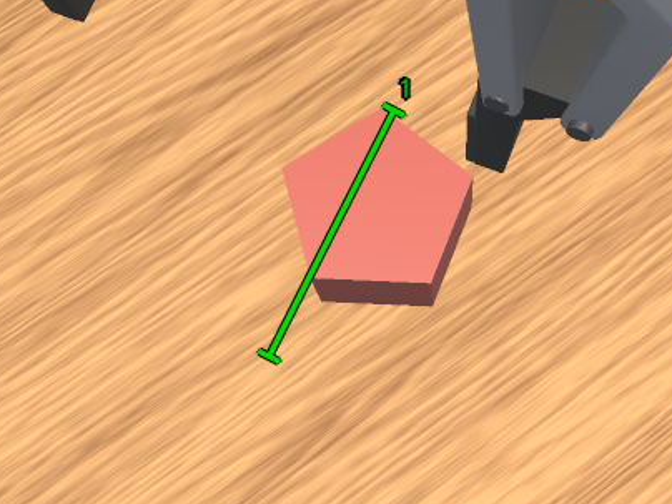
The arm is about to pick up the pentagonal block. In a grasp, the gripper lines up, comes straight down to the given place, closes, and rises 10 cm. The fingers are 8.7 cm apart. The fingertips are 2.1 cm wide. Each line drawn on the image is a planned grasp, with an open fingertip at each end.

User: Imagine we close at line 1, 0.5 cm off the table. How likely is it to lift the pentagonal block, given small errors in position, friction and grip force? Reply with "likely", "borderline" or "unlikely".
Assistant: likely
